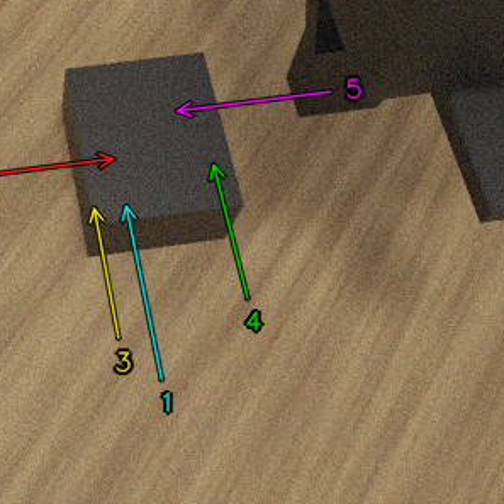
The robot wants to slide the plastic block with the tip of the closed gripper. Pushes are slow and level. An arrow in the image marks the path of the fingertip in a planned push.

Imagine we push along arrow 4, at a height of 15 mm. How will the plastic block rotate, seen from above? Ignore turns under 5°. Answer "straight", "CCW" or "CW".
CCW
